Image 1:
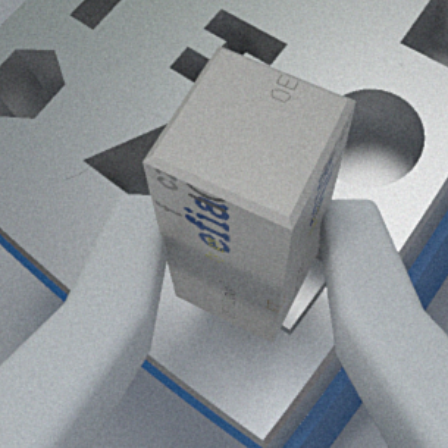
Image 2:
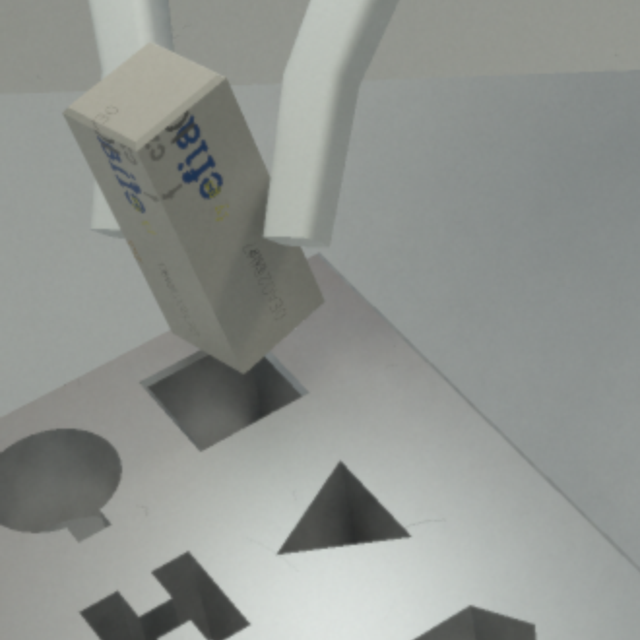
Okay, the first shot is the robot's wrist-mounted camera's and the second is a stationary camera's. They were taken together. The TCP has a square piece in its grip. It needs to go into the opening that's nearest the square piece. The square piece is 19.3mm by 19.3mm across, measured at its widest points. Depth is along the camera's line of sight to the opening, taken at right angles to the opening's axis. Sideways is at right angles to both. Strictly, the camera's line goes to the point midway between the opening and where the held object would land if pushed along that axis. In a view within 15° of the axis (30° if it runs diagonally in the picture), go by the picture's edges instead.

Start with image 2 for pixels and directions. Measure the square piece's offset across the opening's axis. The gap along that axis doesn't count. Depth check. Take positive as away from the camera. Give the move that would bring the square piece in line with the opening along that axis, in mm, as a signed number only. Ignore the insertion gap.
-2.8

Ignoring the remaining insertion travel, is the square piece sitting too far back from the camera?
Yes.

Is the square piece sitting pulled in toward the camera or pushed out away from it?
Pushed out away from the camera, 2.8 mm.

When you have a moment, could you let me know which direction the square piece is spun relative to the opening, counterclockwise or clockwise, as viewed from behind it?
Counterclockwise

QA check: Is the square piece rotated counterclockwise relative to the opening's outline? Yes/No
Yes

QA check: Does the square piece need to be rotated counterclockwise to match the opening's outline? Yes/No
No

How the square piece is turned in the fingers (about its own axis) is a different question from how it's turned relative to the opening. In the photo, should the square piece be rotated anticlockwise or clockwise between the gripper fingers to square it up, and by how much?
It should be rotated 25.3° anticlockwise between the fingers.

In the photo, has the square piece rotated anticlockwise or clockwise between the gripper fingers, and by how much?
It has rotated 25.3° clockwise between the fingers.

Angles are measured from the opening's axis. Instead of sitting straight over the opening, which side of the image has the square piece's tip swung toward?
Right

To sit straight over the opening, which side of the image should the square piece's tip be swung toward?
Left

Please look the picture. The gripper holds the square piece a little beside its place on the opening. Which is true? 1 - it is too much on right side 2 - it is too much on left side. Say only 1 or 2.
1
